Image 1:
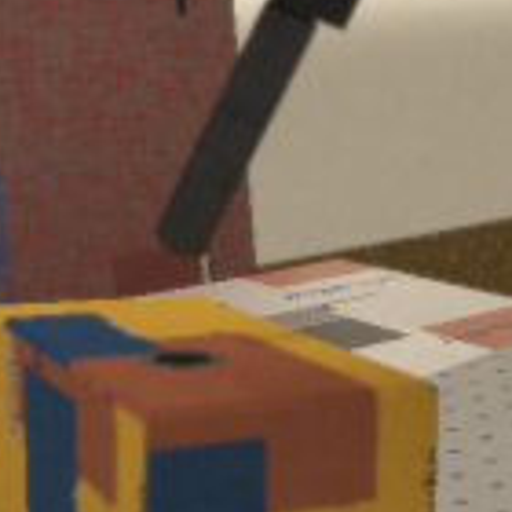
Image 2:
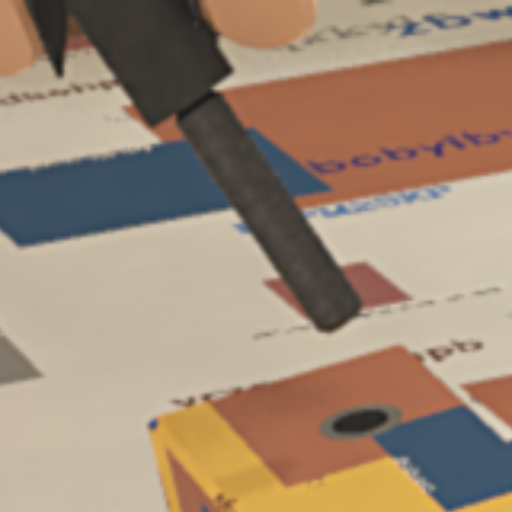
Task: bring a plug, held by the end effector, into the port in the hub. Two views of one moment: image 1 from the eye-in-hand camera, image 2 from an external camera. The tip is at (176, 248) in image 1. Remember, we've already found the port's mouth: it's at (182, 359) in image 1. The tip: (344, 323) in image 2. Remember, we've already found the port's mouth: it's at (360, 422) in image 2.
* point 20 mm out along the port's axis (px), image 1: (183, 181)
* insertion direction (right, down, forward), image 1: [-0.01, 1.00, 0.05]
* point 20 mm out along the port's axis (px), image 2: (325, 261)
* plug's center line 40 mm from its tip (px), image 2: (140, 23)
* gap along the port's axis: 12.4 mm
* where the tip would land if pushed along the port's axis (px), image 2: (366, 422)
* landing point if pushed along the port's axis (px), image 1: (176, 358)

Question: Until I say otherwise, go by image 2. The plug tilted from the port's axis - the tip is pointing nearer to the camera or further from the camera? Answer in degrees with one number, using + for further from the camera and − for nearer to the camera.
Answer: -14

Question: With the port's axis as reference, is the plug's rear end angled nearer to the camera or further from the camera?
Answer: further

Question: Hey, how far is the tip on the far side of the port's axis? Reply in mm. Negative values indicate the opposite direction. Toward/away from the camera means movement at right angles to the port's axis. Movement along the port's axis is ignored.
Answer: -0.4

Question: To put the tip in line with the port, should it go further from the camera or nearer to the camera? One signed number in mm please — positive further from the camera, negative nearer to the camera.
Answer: 0.4

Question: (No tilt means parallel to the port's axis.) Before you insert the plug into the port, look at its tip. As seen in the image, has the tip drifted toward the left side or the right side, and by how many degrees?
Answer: The right side, 23 degrees

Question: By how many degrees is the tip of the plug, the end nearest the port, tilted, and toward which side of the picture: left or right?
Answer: 23° to the right
